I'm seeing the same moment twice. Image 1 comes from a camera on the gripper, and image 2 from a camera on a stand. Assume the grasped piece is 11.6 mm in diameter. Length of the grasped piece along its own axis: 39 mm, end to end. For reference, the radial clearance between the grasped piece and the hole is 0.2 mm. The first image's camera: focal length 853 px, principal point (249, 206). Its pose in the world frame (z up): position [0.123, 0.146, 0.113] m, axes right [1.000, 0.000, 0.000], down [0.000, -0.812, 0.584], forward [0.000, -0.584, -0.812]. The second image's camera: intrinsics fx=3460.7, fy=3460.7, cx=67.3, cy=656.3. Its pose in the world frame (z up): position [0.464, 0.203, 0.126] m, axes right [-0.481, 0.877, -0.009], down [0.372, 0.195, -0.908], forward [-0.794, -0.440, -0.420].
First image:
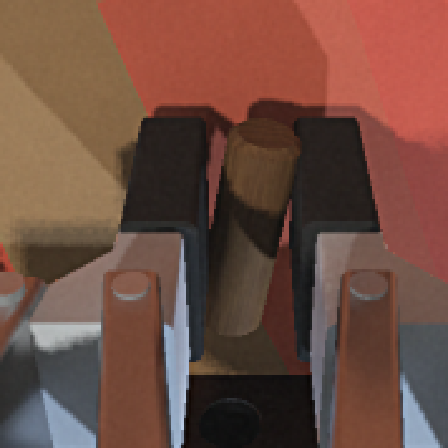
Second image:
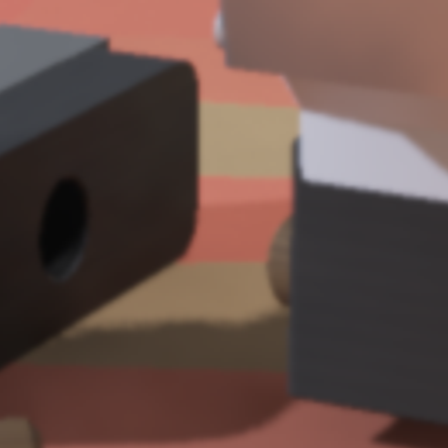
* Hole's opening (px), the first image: (230, 422)
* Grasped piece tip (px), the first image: (228, 317)
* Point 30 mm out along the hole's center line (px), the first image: (228, 310)
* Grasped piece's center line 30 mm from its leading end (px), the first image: (257, 179)
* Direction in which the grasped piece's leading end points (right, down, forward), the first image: [-0.17, 0.80, 0.58]
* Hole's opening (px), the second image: (64, 228)
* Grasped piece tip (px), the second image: (288, 254)
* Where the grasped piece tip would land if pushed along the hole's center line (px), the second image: (64, 219)
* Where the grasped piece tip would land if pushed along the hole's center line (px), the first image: (230, 427)

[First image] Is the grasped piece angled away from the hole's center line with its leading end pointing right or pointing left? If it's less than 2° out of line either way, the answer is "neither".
Left

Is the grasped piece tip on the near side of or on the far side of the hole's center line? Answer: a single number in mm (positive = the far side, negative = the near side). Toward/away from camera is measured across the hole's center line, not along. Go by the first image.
-1.1

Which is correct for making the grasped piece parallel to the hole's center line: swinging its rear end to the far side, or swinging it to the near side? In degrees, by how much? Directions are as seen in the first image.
0°
